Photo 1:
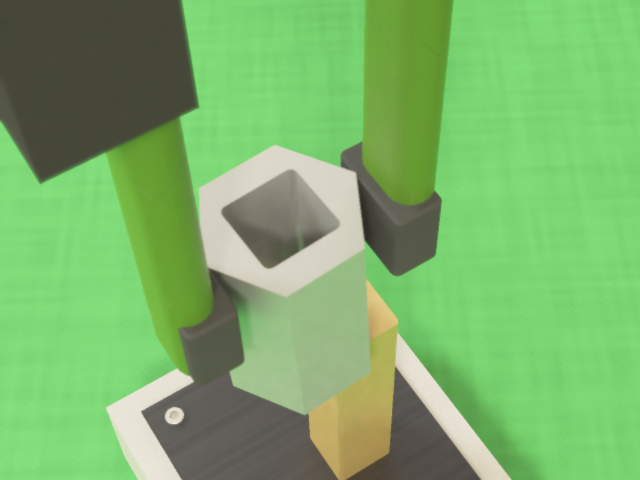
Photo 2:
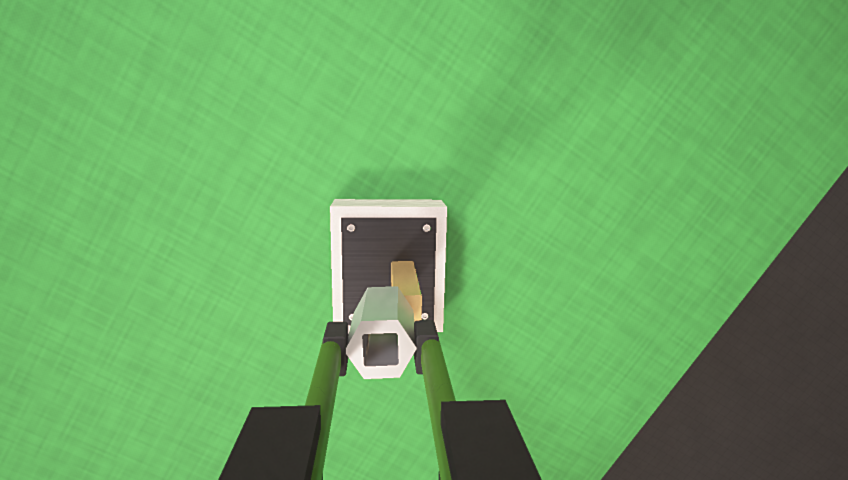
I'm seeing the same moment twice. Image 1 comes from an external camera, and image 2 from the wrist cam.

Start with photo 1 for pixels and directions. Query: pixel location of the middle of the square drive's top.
(349, 313)

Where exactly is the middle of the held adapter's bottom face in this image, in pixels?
(299, 344)

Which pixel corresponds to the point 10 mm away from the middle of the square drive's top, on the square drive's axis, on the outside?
(349, 283)

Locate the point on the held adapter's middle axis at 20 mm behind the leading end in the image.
(290, 284)

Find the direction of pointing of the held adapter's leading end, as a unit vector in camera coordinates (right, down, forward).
[0.05, 0.55, 0.83]

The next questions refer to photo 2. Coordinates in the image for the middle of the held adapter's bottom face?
(383, 311)

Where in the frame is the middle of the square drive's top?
(407, 308)

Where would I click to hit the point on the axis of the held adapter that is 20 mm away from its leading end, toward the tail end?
(382, 329)

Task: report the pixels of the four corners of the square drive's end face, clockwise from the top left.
(393, 295), (421, 295), (421, 321), (393, 321)

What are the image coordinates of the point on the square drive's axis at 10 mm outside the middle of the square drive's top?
(409, 317)

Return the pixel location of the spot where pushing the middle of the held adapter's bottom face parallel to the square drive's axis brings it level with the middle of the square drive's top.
(383, 310)

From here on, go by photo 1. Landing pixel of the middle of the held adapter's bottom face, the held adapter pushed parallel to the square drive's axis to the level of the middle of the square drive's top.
(299, 346)

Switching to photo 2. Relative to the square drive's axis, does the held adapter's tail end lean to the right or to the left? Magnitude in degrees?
2 degrees left

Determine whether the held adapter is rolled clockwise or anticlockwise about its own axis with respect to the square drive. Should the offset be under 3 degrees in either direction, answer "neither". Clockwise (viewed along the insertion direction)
neither

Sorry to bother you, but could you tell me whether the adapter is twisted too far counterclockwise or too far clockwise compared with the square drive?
Counterclockwise

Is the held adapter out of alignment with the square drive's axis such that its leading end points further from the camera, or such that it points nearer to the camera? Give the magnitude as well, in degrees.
1 degree further
